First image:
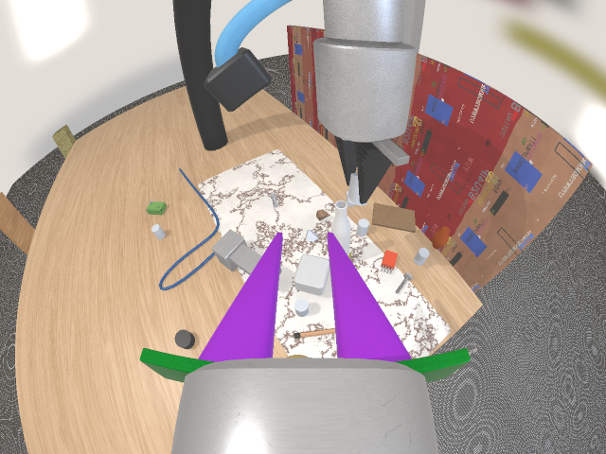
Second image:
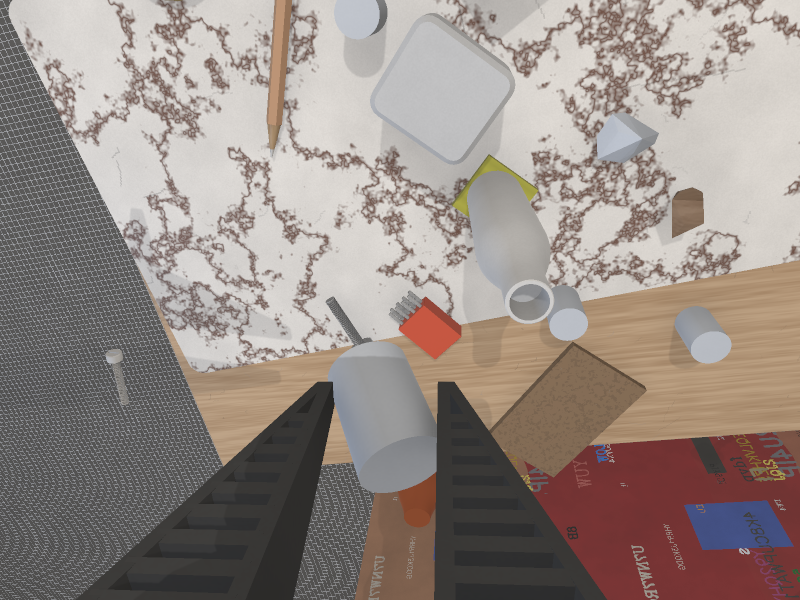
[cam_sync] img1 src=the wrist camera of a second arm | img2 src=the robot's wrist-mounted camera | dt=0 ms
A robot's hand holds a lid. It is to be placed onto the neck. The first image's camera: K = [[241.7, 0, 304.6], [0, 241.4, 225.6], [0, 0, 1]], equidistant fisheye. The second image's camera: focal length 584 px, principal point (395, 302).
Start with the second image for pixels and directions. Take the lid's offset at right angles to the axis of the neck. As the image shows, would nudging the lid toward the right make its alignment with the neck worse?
No
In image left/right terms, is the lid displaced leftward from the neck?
Yes
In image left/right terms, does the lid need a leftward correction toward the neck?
No
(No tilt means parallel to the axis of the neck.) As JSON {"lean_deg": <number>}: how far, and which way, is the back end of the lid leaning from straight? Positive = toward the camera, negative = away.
{"lean_deg": -21.2}
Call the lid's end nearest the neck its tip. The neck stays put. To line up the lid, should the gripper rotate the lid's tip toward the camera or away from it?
Rotate the tip 21.2° away from the camera.
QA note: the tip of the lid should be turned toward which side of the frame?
Right
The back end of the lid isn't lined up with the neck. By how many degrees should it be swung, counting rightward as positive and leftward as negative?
-20.2°
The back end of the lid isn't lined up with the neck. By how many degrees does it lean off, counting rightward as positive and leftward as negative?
+20.2°
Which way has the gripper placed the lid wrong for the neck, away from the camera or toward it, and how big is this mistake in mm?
Toward the camera, 6.7 mm.
